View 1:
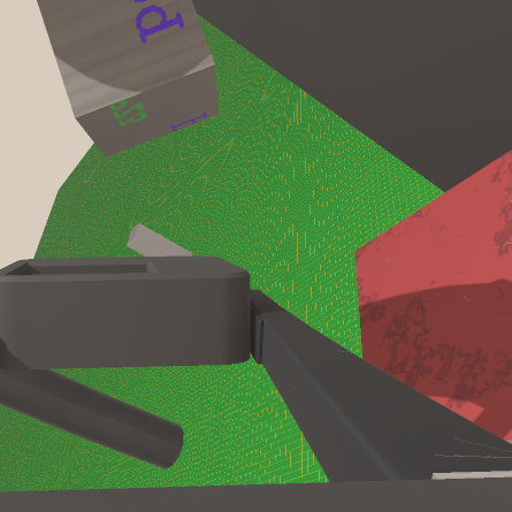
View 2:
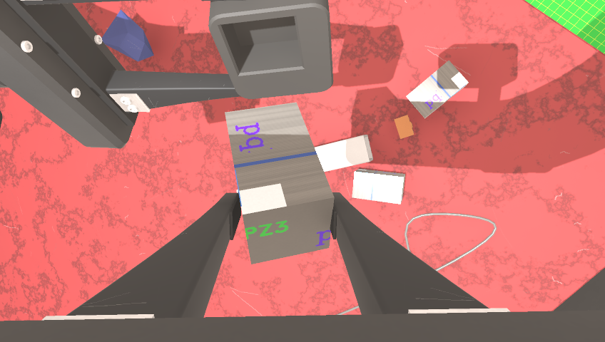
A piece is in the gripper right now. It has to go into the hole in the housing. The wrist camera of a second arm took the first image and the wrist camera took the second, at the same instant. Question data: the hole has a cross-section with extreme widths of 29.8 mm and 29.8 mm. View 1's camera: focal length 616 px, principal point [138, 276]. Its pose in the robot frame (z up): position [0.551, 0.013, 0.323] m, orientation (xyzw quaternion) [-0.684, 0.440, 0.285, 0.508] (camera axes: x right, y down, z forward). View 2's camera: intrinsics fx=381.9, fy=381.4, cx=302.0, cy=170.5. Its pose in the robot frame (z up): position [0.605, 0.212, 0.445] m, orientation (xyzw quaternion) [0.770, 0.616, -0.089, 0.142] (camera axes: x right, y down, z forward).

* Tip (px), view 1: [153, 116]
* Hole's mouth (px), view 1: [85, 266]
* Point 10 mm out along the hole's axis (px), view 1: [84, 223]
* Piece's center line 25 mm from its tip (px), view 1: [119, 16]
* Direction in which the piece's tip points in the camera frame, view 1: [0.31, 0.94, -0.12]
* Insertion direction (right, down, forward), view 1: [0.02, 0.99, 0.11]
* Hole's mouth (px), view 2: [264, 48]
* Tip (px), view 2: [263, 134]
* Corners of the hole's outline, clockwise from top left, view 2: [220, 26], [294, 17], [302, 67], [239, 74]
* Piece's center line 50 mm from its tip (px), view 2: [288, 225]
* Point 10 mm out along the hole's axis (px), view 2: [264, 66]
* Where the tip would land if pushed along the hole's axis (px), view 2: [263, 73]
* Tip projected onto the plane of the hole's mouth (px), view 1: [155, 266]

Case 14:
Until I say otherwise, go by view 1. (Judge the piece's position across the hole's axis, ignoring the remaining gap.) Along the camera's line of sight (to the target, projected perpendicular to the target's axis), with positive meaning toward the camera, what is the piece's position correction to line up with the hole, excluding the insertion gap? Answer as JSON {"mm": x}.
{"mm": -3.6}

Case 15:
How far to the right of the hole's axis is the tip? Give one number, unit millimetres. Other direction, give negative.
16.1

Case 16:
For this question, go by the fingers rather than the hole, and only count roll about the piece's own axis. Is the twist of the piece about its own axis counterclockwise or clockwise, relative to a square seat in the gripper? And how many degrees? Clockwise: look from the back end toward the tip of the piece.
Counterclockwise, 2°

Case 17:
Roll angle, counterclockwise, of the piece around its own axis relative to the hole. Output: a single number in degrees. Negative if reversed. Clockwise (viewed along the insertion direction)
-9

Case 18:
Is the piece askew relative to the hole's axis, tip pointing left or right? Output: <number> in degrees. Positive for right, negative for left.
17

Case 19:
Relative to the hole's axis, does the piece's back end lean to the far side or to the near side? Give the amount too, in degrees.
Far side, 14°

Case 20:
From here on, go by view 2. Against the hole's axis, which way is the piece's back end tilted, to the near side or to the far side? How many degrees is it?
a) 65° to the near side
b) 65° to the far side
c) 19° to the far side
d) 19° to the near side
d

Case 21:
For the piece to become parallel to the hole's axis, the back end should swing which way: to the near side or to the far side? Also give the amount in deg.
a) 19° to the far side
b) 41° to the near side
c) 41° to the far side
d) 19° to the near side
a
